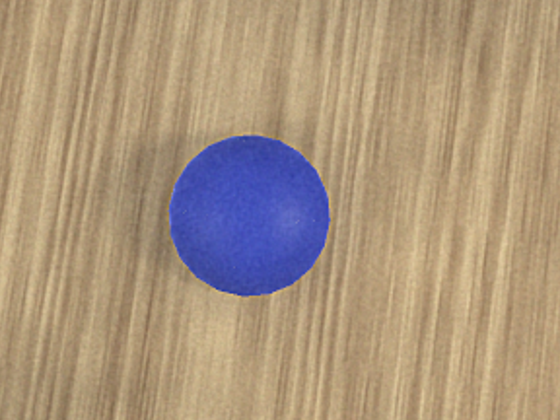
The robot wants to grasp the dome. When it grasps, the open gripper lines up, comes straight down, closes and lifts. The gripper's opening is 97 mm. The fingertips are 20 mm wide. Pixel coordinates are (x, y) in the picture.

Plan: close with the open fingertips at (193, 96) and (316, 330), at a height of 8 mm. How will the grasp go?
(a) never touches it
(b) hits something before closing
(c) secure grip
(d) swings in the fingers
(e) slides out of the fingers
c
